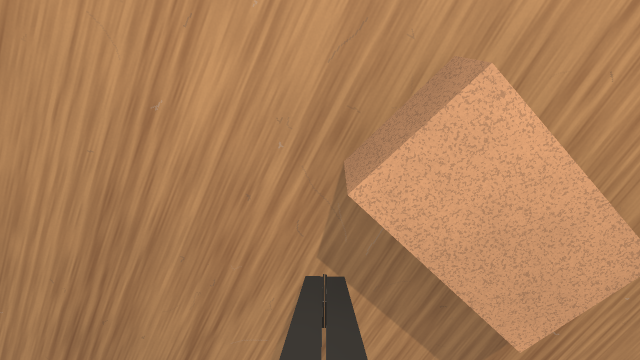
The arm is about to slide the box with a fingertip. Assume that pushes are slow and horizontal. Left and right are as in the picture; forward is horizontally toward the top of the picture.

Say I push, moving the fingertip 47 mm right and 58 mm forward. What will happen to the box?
It slides, and turns clockwise by about 40° (seen from above).
